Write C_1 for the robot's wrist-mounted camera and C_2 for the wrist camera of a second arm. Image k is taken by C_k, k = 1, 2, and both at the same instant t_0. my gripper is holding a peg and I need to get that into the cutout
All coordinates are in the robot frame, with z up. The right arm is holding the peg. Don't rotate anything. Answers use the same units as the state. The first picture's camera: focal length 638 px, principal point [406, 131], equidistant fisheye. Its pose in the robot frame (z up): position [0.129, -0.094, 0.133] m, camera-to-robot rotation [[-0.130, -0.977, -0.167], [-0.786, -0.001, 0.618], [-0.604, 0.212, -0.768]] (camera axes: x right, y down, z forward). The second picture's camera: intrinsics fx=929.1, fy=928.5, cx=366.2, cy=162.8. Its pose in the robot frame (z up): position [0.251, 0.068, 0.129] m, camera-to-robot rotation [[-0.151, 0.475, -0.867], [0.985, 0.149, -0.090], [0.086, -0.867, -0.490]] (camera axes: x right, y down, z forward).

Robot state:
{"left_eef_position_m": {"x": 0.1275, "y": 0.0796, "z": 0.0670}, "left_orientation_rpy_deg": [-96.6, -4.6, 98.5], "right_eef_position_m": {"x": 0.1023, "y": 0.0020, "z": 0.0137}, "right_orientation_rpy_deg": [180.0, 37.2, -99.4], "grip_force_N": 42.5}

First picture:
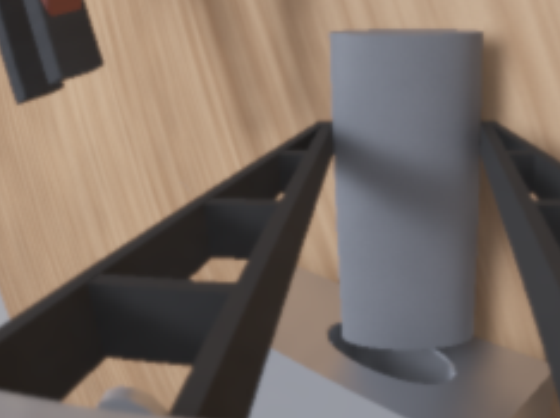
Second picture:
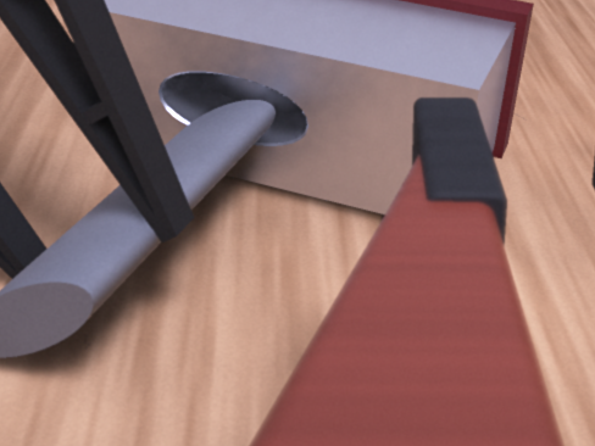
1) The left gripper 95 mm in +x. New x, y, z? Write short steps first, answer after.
Now at {"x": 0.1275, "y": 0.0796, "z": 0.0670}
Move by {"x": 0.0950, "y": 0.0000, "z": 0.0000}
x: 0.1275 + 0.0950 = 0.2225
y: 0.0796 + 0.0000 = 0.0796
z: 0.0670 + 0.0000 = 0.0670
Final answer: {"x": 0.2225, "y": 0.0796, "z": 0.0670}
